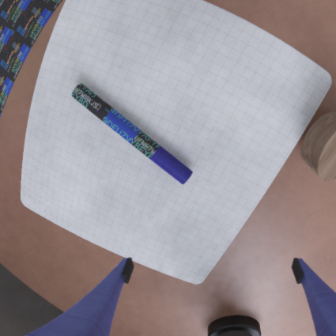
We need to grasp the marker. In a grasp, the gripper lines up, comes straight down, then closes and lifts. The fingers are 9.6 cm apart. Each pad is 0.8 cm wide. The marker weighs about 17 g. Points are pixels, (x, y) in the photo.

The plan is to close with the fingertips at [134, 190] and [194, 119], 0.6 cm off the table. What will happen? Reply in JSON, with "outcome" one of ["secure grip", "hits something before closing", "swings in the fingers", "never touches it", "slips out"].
{"outcome": "secure grip"}
